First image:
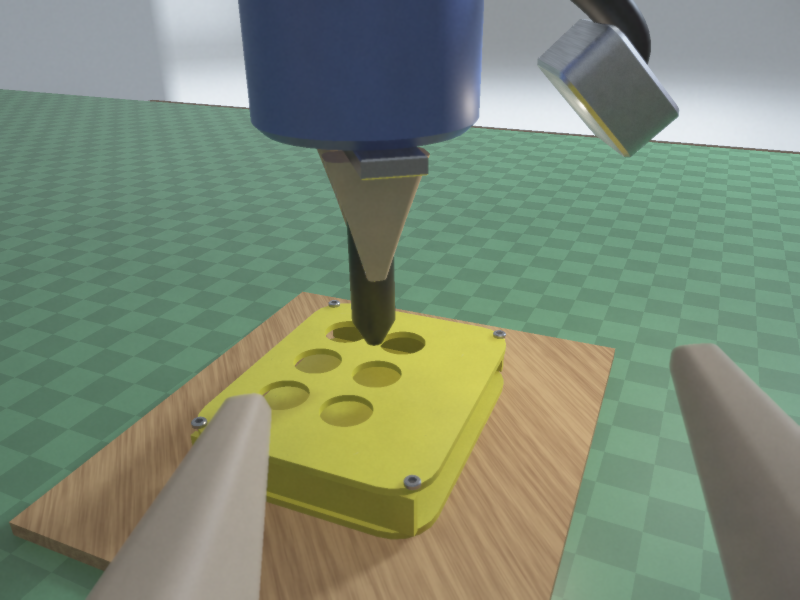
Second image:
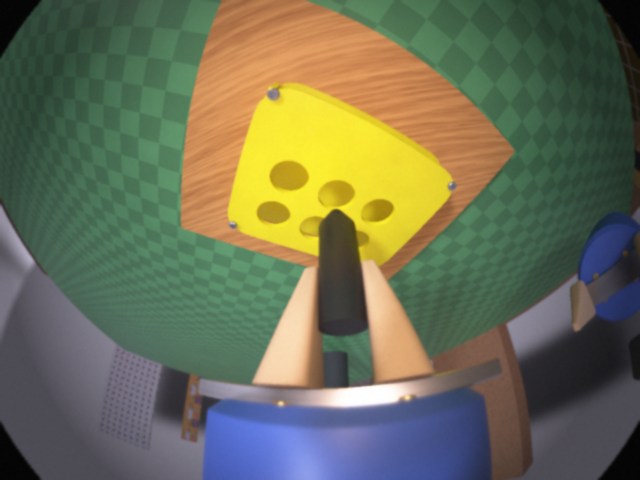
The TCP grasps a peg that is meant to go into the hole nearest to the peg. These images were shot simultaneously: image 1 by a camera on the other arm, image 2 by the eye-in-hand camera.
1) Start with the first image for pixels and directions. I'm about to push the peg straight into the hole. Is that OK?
Yes. It's lined up and straight, so guide it straight in.
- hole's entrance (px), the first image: (376, 373)
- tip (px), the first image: (374, 341)
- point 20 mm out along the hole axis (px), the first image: (375, 332)
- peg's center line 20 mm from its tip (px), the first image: (372, 298)
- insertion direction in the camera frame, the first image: [0.01, 0.90, 0.44]
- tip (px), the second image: (336, 213)
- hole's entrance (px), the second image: (336, 195)
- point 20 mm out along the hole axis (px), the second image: (338, 219)
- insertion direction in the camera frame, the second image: [0.01, -0.73, 0.69]
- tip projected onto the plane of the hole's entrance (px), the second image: (334, 196)
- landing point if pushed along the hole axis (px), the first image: (375, 372)
